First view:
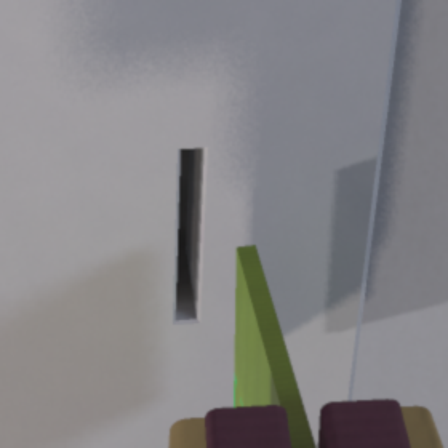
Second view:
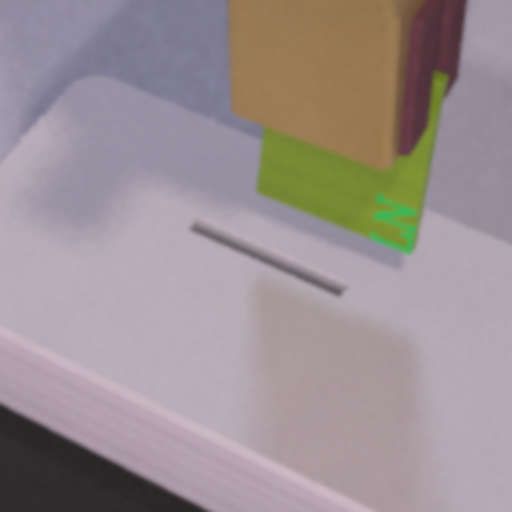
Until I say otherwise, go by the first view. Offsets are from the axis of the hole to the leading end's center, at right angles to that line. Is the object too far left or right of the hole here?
right
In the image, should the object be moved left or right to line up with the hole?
Left
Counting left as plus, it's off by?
-4 mm
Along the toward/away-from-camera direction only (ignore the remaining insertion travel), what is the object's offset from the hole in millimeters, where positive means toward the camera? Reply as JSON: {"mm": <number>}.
{"mm": -8}
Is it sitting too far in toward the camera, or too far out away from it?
Too far out away from it
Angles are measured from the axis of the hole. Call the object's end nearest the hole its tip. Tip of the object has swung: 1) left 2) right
1
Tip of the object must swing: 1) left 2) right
2
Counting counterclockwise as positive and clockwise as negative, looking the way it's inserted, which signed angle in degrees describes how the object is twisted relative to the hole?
1.9°
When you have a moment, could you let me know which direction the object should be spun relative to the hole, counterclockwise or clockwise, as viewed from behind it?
Clockwise
